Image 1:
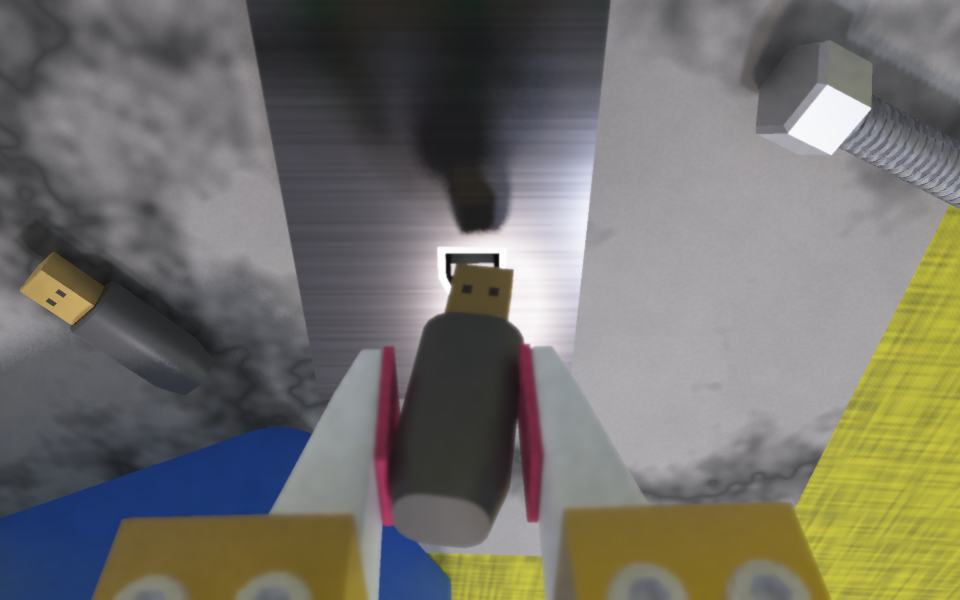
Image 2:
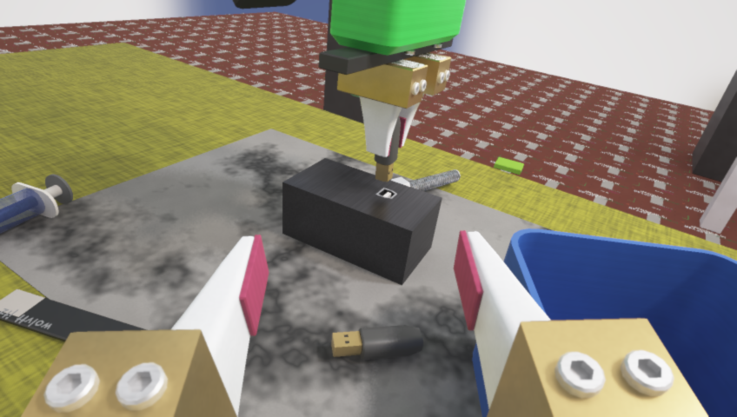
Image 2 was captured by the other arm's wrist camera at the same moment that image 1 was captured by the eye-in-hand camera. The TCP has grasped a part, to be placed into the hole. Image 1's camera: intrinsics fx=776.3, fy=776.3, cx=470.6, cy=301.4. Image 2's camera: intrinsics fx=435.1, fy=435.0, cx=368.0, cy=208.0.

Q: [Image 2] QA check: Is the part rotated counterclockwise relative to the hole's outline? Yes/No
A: No
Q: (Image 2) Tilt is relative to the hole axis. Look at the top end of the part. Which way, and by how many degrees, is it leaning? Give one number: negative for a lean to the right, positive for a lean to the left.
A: +3°
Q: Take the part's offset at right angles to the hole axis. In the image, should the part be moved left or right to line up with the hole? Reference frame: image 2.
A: Right
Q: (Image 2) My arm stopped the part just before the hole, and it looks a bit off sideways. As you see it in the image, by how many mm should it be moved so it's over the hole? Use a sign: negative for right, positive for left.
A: -2.9 mm
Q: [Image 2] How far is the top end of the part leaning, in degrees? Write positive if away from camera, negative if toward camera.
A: -7°
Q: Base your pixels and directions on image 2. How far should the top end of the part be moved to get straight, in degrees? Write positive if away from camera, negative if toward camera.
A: +7°
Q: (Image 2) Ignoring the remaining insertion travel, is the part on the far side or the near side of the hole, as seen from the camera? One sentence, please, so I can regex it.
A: It is on the far side.
